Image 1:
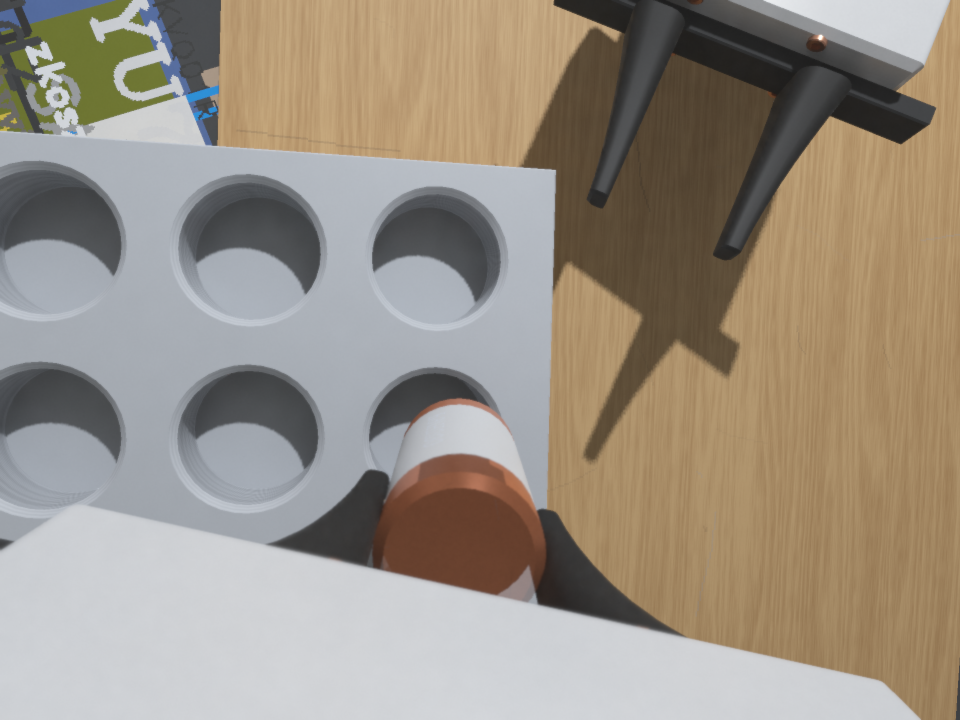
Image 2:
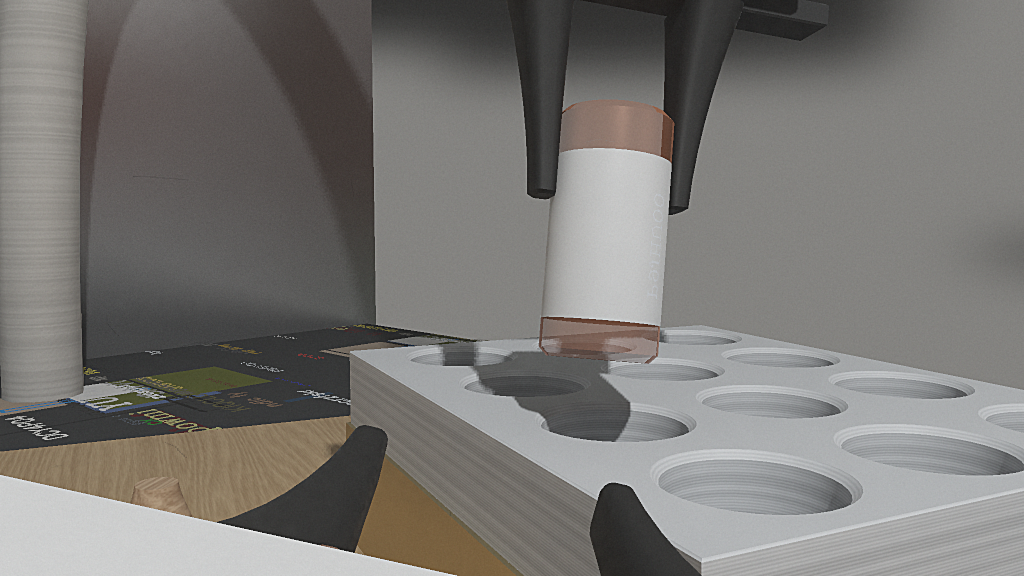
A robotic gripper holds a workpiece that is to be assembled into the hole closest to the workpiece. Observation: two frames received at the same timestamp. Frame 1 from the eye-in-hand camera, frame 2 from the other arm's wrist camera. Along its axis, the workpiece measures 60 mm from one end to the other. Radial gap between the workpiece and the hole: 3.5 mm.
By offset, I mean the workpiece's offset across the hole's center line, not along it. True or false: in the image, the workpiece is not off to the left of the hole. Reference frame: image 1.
True

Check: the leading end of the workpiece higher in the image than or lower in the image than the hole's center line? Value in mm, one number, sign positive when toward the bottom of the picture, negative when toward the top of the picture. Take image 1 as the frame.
1.3

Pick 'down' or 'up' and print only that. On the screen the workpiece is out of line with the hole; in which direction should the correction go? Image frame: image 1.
up

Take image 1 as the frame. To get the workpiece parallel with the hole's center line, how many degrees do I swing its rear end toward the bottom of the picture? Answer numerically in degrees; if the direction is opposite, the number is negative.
-6

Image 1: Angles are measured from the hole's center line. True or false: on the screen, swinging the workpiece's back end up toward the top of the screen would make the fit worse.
False

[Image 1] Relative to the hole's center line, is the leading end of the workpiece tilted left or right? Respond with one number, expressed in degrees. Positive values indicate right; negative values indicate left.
9

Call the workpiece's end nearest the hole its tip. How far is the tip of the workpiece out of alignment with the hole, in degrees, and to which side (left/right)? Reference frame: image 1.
9 degrees, right
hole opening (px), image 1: (434, 438)
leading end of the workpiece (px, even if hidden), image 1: (458, 452)
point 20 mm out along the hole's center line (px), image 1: (444, 451)
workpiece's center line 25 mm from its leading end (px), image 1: (458, 486)
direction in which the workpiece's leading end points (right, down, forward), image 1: [-0.03, -0.16, 0.99]
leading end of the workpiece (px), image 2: (597, 359)
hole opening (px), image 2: (614, 419)
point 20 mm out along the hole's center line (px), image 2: (615, 338)
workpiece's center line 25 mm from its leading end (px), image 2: (605, 256)
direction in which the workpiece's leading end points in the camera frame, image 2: [-0.08, 0.99, -0.07]
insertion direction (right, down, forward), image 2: [0.00, 1.00, 0.10]
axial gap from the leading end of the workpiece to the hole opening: 15.0 mm
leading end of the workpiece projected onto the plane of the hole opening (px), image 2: (596, 420)
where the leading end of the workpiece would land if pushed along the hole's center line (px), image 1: (449, 442)

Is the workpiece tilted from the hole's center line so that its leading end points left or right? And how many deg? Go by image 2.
left, 4°

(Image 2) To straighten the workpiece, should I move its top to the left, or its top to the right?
Top to the left
